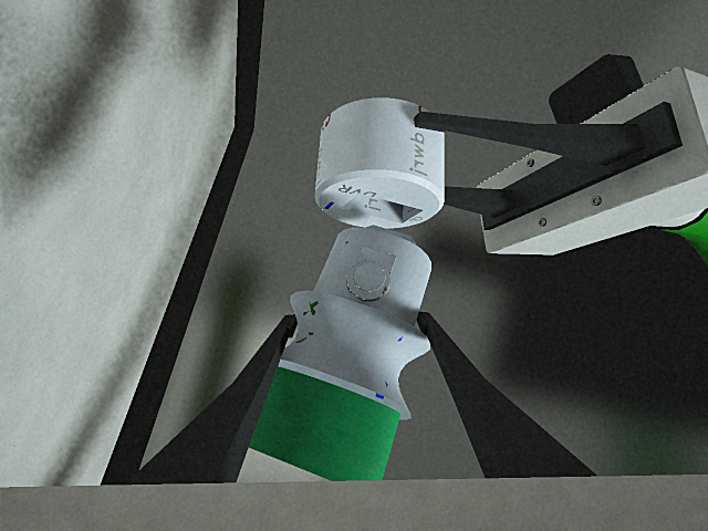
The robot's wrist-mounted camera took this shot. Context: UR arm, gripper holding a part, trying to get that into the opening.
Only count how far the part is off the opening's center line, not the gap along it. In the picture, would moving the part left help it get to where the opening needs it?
Yes
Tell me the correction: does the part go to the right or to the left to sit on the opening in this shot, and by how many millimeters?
To the left, 4.3 millimeters
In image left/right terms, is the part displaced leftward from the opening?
No
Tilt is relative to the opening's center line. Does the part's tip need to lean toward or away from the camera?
It needs to lean toward the camera.
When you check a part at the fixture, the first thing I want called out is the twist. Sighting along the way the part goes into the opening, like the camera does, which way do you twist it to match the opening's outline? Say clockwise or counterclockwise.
clockwise
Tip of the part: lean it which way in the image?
Left
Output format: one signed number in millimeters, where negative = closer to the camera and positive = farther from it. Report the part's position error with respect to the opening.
1.8
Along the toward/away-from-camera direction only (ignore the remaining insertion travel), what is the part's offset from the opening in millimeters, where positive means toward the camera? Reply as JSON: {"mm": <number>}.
{"mm": -1.8}
